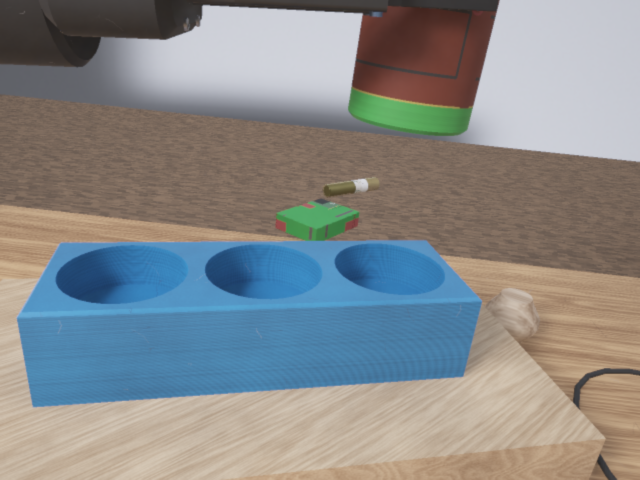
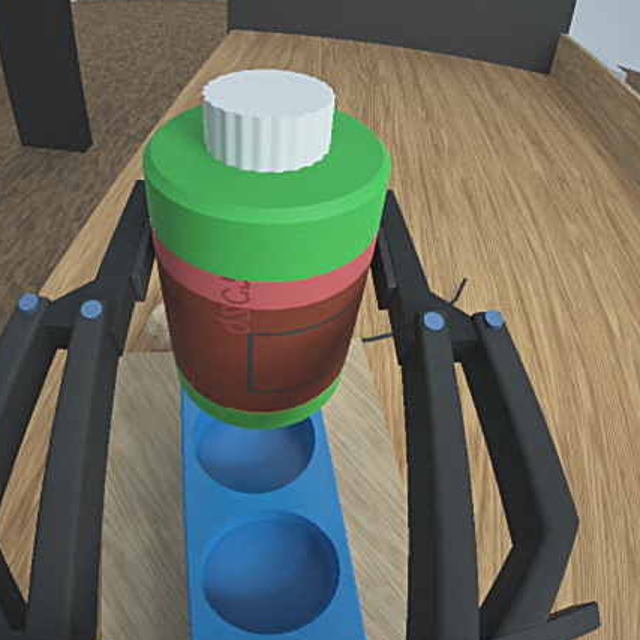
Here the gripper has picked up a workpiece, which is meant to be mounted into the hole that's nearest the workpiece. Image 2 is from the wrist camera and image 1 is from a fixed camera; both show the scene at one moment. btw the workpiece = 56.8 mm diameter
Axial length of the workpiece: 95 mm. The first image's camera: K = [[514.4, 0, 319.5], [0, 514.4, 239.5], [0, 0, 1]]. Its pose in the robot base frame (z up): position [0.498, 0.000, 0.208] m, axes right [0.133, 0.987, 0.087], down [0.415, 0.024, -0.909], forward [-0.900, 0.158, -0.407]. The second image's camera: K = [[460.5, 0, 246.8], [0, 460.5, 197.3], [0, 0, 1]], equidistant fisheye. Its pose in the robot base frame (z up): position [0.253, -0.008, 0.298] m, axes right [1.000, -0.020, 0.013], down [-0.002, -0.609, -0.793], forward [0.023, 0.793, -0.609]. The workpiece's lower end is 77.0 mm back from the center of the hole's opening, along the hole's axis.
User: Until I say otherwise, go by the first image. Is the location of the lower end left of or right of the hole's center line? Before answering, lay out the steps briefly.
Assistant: Lower end at (406, 122), hole at (389, 266)
Gap along the axis ≈ 77.0 mm
Pushed straight in, it lands at (383, 266)
Its miss has a component of 5.6 px left
Scale that way ≈ 1.88 px/mm
Offset = 5.6 / 1.88 = 3.0 mm
Final answer: left
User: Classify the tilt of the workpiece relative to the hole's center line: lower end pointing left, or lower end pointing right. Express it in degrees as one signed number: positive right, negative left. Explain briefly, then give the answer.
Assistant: Lower end at (406, 122)
30 mm back along its center line: (419, 55)
If it were straight, that would be at (416, 55)
The difference has a component of 3.0 px right
At about 2.24 px/mm, that's 3.0 / 2.24 = 1.3 mm
Its tail end leans asin(1.3 / 30) = 2° that way, so its lower end points left
Final answer: -2
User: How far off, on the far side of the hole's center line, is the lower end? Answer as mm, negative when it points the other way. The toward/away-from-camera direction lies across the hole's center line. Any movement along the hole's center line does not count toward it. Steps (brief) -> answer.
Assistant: The first image: lower end at (406, 122), hole at (389, 266)
The second image: lower end at (259, 358), hole at (254, 436)
Let g be the gap along the axis, d the offset away from the first image's camera, and s the offset to the right in the first image
s ≈ -3.0 mm
In the first image it looks 68.8 mm out along the axis: 0.9 g + 0.44 d = 68.8
In the second image it looks 0.2 mm across the axis (right is positive): -0.97 d + 0.23 s = 0.2
Solving: g = 76.9 mm, d = -0.9 mm
Final answer: -0.9
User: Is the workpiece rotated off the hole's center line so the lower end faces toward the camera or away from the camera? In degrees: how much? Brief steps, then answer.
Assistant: If it were straight, the workpiece would be seen about 80° from end-on
It's seen about 81° from end-on
Its tail end leans 81 - 80 = 1° away from the camera, so its lower end points toward the camera
Final answer: toward, 1°
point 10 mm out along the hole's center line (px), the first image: (392, 249)
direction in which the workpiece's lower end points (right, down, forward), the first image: [-0.14, 0.91, 0.39]
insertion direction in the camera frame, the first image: [-0.09, 0.91, 0.41]
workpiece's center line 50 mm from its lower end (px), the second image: (263, 249)
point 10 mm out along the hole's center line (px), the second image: (254, 428)
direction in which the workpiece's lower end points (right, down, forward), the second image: [0.00, 0.82, 0.57]
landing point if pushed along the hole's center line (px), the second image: (253, 442)
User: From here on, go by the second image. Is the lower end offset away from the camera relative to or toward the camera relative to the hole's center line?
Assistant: toward
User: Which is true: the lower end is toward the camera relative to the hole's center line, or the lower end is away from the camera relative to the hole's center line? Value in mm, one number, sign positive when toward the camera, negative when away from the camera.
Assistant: 3.1
